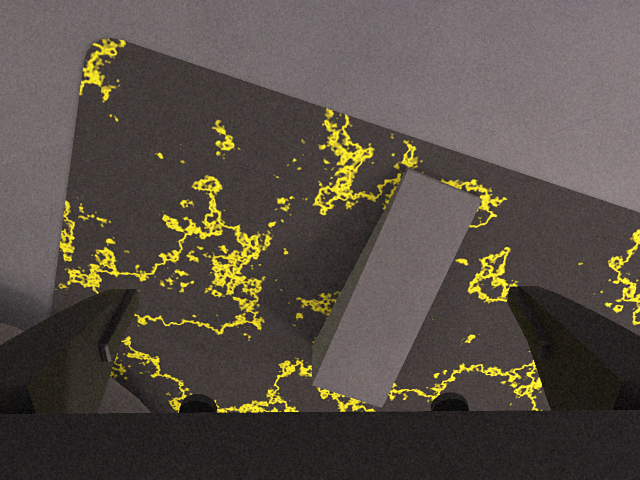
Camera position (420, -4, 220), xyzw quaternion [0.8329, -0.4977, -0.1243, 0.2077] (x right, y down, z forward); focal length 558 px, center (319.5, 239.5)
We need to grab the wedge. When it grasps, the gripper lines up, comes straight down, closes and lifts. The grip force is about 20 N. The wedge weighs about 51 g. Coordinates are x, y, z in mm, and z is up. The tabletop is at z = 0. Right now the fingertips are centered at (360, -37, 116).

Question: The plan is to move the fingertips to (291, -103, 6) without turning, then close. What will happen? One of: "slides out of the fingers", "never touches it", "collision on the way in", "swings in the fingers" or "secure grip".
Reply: secure grip

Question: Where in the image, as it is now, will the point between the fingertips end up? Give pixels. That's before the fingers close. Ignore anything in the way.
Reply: (375, 328)

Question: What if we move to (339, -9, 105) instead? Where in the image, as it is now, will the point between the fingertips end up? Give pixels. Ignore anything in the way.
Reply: (180, 287)

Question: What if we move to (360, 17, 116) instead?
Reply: (89, 189)
